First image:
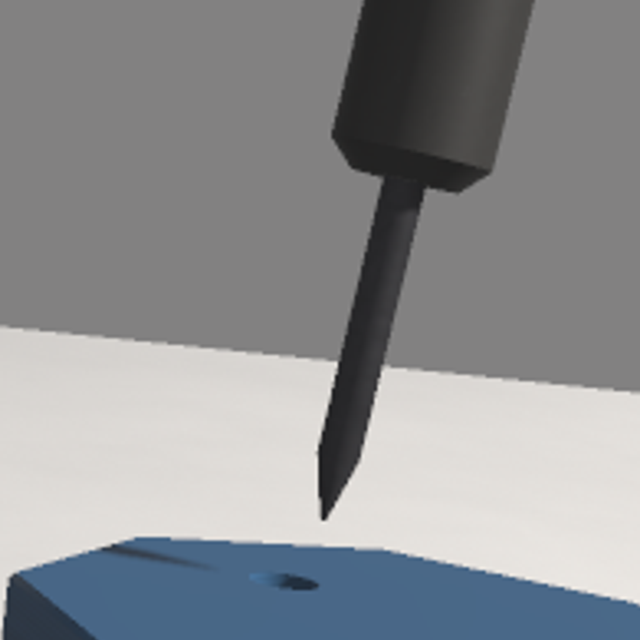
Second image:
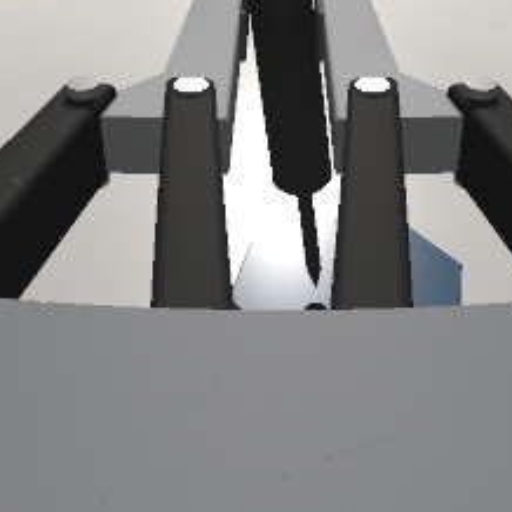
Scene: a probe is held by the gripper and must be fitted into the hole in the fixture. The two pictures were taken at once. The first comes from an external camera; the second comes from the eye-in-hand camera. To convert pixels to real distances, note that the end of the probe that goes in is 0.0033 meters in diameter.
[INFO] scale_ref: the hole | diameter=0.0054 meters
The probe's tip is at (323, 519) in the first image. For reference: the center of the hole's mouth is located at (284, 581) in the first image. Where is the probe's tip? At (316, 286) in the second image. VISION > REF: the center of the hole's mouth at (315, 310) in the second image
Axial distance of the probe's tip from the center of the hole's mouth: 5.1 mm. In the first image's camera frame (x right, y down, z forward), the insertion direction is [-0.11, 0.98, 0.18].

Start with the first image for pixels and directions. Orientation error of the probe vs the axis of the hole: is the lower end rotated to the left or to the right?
left

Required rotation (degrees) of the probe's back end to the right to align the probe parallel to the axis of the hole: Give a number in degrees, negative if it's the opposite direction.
-6

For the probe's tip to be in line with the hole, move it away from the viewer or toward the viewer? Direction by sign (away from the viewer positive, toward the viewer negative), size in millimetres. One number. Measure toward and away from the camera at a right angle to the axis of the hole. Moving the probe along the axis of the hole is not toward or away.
0.4
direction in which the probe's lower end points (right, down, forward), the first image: [-0.22, 0.97, 0.09]
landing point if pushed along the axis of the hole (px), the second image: (315, 303)
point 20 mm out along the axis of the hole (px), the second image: (318, 240)
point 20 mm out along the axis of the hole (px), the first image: (319, 317)
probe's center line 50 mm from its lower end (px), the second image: (290, 78)
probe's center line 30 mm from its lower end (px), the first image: (418, 124)
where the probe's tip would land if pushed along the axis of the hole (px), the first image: (314, 586)

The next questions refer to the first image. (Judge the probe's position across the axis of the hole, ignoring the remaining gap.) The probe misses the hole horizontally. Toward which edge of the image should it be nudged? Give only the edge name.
left

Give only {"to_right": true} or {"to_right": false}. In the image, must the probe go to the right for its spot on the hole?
{"to_right": false}

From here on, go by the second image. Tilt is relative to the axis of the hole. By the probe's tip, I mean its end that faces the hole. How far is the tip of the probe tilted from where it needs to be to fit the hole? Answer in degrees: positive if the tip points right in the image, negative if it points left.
+7°

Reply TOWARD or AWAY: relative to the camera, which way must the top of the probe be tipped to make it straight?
TOWARD

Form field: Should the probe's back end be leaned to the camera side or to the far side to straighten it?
The back end should be leaned 4° to the camera side.
